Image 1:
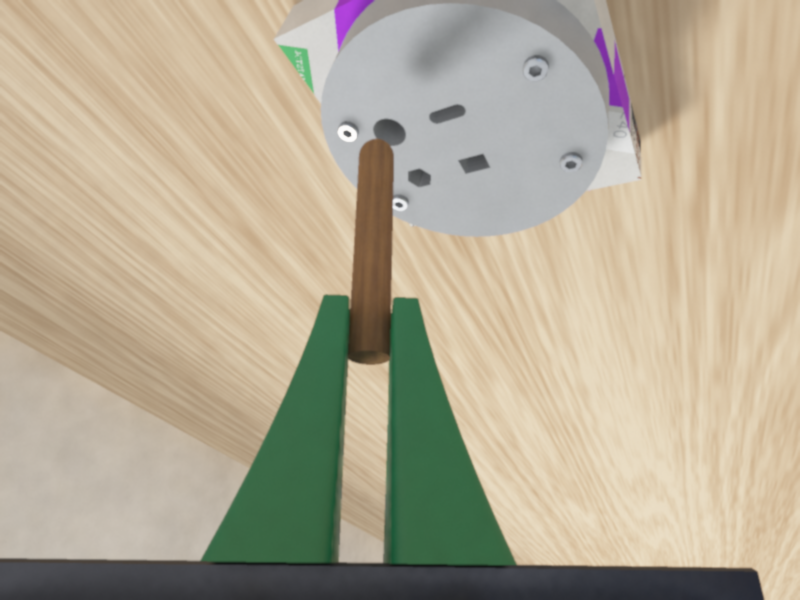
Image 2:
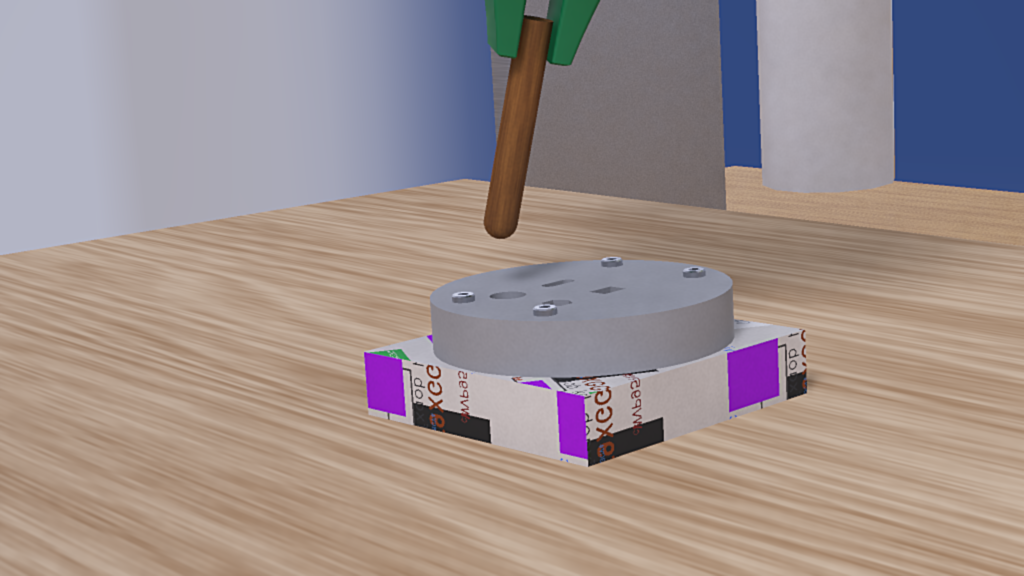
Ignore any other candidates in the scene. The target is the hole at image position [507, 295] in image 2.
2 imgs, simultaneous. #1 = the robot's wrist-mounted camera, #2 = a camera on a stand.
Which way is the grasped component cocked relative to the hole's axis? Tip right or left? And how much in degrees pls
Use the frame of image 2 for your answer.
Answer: left, 13°
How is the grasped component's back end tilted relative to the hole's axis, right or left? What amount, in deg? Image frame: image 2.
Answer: right, 13°
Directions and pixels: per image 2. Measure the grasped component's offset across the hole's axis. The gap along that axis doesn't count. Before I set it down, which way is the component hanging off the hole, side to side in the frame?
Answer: Left
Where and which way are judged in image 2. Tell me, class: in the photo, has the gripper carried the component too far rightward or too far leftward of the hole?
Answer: It has carried it too far leftward.
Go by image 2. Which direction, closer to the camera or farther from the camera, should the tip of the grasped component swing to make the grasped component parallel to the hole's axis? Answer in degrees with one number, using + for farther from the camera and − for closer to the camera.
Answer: -4
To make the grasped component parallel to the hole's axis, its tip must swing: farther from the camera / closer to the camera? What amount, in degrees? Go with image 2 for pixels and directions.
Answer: closer, 4°
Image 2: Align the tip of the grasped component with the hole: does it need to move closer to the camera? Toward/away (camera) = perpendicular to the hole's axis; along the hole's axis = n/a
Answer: yes
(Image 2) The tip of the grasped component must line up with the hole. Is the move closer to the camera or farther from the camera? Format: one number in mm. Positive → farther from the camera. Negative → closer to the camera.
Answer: -7.3
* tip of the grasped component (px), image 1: (377, 143)
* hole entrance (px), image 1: (389, 132)
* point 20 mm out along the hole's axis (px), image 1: (370, 187)
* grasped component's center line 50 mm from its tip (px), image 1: (369, 338)
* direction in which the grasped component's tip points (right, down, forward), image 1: [0.01, -0.90, 0.43]
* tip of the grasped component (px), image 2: (497, 238)
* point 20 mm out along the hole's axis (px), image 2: (502, 213)
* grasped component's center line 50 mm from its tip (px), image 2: (533, 35)
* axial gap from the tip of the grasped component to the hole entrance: 12.8 mm
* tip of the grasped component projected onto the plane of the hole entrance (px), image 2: (501, 289)
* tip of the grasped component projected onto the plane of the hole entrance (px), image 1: (389, 109)
